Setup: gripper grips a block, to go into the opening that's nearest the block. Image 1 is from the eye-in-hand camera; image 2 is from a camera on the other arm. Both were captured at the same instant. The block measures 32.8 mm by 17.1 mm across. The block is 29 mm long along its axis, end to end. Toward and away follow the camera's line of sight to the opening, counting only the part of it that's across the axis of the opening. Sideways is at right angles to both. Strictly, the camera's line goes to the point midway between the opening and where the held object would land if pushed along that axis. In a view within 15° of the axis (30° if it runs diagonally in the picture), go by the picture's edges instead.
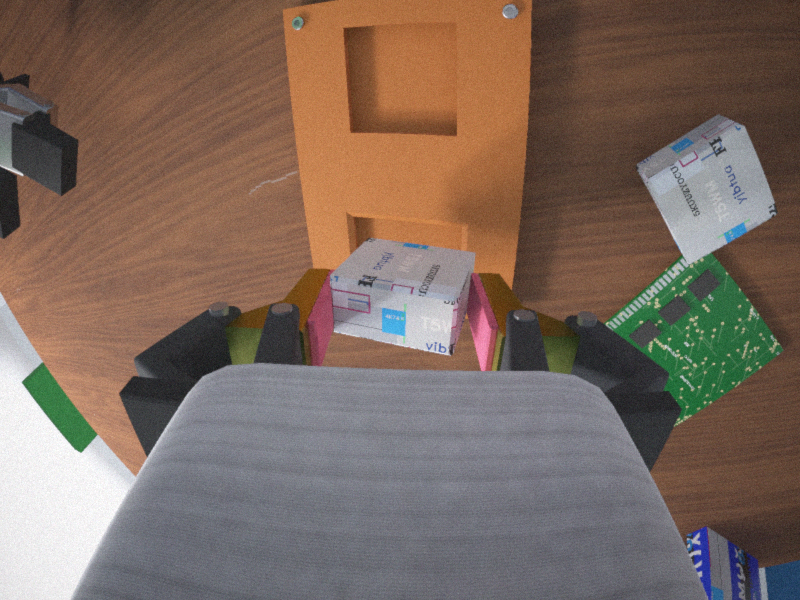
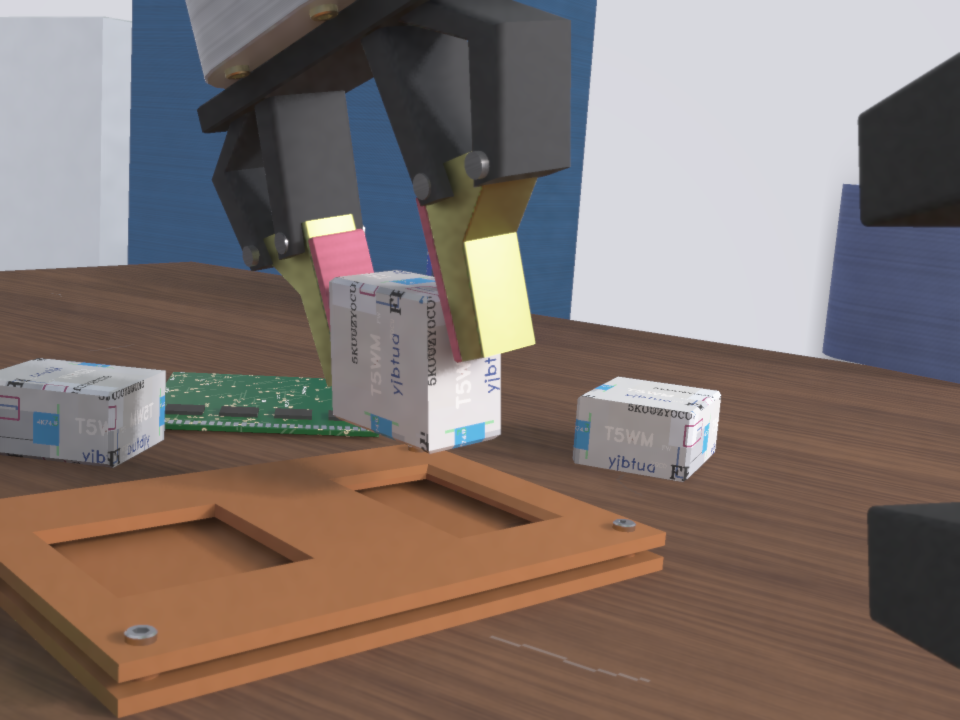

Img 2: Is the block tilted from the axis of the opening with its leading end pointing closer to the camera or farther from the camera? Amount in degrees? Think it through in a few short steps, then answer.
If it were straight, the block would be seen about 77° from end-on
It's seen about 74° from end-on
Its tail end leans 77 - 74 = 3° closer to the camera, so its leading end points farther from the camera
=> 3° farther
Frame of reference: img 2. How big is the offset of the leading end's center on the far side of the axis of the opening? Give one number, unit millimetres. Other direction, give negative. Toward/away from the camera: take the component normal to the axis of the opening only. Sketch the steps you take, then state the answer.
Img 2: leading end at (414, 428), opening at (442, 497)
Img 1: leading end at (420, 269), opening at (405, 252)
Let g be the gap along the axis, d the offset away from img 2's camera, and s the offset to the right in img 2
s ≈ -6.4 mm
In img 2 it looks 13.1 mm out along the axis: 0.96 g + 0.29 d = 13.1
In img 1 it looks 6.7 mm across the axis (right is positive): 0.99 d - 0.15 s = 6.7
Solving: g = 11.9 mm, d = 5.8 mm
=> 5.8
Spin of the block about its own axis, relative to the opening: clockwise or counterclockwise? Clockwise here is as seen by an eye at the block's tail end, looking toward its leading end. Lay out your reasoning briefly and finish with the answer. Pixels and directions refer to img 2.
Across its leading end, its midline runs from (382, 435) to (444, 422)
Matched to the opening, that would run from (383, 435) to (443, 422)
So it's rolled about 2° clockwise
=> Clockwise
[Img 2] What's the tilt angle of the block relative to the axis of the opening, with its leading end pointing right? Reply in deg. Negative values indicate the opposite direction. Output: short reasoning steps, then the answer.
Leading end at (414, 428)
20 mm back along its center line: (412, 329)
If it were straight, that would be at (420, 329)
The difference has a component of 7.5 px left
At about 5.14 px/mm, that's 7.5 / 5.14 = 1.5 mm
Its tail end leans asin(1.5 / 20) = 4° that way, so its leading end points right
=> 4
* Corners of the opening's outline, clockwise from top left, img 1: (351, 217), (461, 228), (458, 287), (357, 272)
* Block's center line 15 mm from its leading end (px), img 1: (406, 291)
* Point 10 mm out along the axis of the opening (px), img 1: (396, 266)
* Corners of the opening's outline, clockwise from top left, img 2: (342, 480), (426, 467), (548, 515), (461, 533)
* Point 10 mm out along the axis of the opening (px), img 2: (445, 447)
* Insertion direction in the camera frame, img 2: [-0.07, 0.98, 0.17]
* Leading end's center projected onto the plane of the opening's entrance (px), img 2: (410, 487)
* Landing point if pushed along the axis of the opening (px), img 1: (430, 251)
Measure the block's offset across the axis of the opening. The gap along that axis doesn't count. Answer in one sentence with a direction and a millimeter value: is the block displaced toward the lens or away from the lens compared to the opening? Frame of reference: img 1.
It is displaced 5.2 mm toward the lens.
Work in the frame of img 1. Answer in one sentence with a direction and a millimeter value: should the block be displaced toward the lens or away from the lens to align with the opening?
It should be displaced 5.2 mm away from the lens.
